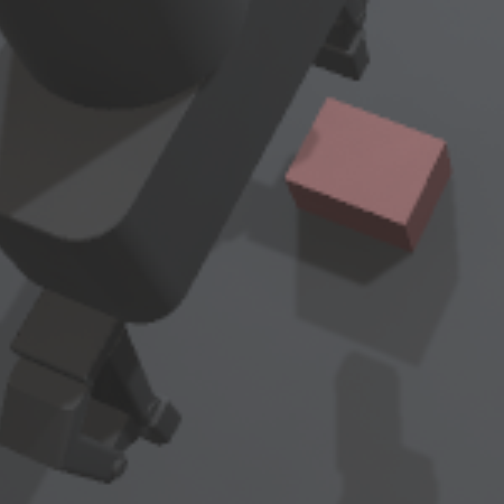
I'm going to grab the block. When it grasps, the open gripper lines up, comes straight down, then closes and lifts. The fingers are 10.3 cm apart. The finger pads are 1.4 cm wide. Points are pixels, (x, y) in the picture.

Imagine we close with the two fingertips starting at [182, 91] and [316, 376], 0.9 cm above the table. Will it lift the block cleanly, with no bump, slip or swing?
No
